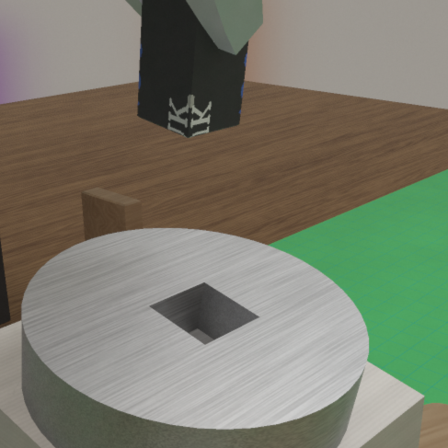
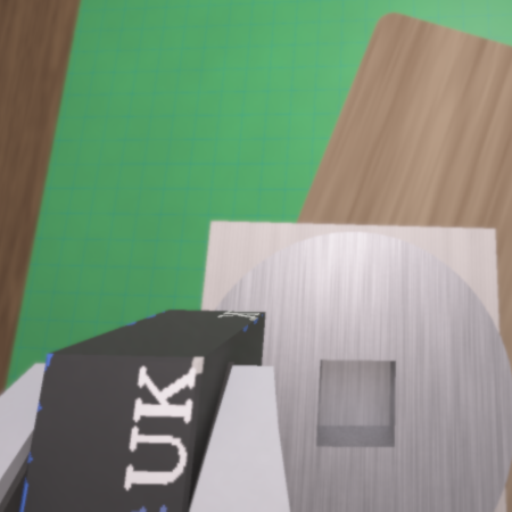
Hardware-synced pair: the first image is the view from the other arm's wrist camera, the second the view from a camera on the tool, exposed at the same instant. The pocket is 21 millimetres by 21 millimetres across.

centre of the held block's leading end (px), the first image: (188, 121)
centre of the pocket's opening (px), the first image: (204, 311)
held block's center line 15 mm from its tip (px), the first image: (192, 67)
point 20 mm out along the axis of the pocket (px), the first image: (214, 246)
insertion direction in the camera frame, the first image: [-0.13, 0.85, 0.51]
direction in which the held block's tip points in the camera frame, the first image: [-0.09, 0.87, 0.49]
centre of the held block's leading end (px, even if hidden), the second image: (213, 363)
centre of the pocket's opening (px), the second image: (356, 402)
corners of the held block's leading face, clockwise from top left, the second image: (172, 311), (263, 313), (255, 416), (159, 414)
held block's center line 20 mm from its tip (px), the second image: (176, 392)
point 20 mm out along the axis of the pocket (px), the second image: (359, 429)
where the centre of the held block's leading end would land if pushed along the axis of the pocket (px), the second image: (248, 329)
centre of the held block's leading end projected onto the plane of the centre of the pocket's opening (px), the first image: (173, 245)
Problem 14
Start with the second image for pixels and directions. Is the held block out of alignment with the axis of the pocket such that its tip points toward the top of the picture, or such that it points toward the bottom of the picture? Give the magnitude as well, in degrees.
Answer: 0°
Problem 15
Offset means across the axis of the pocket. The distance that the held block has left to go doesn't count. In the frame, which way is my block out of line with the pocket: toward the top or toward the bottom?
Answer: top
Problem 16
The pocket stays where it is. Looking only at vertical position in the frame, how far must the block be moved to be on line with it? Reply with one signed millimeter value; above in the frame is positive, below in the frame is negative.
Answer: -19 mm
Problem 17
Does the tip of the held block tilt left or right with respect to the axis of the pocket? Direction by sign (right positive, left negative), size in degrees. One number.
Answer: 3
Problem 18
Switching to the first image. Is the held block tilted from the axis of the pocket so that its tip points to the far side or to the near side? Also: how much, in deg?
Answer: 1° to the near side
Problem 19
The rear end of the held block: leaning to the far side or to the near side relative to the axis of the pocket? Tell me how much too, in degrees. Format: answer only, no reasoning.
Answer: 1° to the far side
